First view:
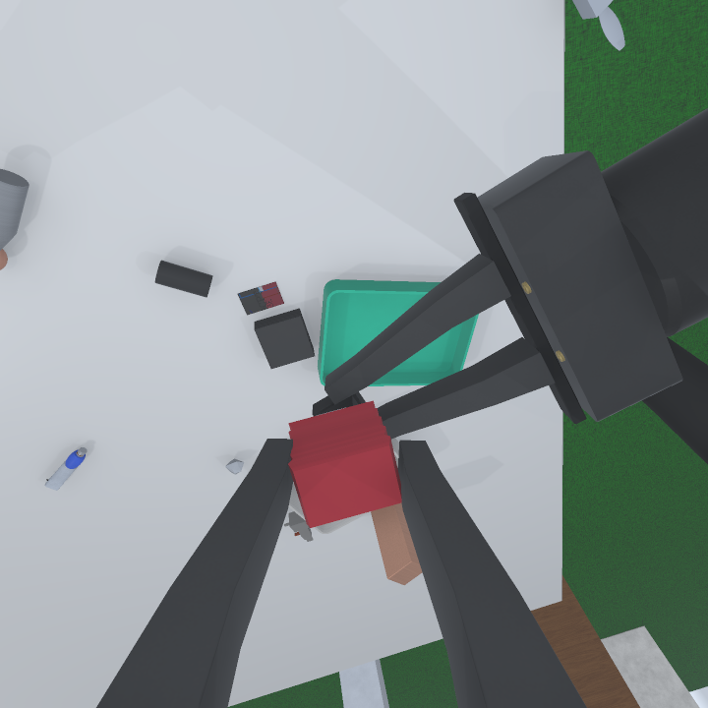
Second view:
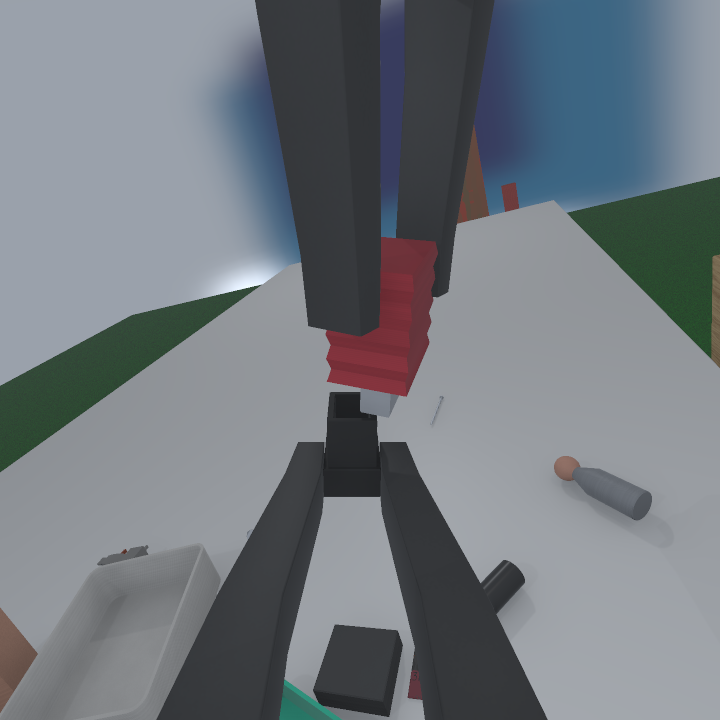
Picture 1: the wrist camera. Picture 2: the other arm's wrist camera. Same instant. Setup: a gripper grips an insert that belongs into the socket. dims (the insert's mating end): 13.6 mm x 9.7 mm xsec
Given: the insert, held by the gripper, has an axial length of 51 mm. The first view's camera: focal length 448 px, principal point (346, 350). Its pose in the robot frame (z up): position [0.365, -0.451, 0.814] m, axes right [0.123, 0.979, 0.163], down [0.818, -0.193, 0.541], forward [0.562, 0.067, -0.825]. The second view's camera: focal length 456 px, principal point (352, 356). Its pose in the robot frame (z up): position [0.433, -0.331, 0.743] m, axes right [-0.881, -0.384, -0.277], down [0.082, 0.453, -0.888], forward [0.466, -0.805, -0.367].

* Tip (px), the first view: (334, 420)
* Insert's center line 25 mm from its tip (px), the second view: (382, 336)

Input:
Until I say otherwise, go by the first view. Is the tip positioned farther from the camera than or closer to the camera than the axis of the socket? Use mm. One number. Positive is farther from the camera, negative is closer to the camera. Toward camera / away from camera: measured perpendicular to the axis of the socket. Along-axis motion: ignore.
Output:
-8.5

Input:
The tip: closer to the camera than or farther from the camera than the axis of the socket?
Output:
Closer
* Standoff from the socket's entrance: 1.2 mm
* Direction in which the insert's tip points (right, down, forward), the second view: [0.00, 0.87, 0.49]
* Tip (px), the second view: (380, 403)
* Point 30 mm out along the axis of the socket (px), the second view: (352, 319)

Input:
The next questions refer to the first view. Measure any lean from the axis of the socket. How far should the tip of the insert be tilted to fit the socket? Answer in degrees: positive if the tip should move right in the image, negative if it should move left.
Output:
+5.2°

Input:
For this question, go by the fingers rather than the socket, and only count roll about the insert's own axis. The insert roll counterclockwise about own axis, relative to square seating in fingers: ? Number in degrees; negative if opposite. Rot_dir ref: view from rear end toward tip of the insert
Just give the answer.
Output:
+13.8
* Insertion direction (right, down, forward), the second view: [0.00, 0.92, 0.40]
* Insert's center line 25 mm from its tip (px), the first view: (340, 448)
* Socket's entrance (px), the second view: (352, 405)
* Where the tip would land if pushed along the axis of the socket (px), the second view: (380, 406)
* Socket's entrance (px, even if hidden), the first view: (343, 436)

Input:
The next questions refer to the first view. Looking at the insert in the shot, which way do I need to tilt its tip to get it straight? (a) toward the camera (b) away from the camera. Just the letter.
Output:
a

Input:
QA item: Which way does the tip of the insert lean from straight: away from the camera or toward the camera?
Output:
The tip leans 3.1° away from the camera.

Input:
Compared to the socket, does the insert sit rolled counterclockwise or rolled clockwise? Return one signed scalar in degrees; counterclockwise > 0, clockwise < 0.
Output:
-19.1
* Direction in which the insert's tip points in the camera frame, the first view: [-0.12, -0.27, 0.96]
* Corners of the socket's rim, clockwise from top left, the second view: (335, 394), (368, 394), (370, 417), (333, 417)
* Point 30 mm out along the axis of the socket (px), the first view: (346, 477)
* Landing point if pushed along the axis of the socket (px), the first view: (334, 419)

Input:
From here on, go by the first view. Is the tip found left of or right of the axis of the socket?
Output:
Left

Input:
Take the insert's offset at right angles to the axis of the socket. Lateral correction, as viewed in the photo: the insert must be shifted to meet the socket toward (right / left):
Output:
Right
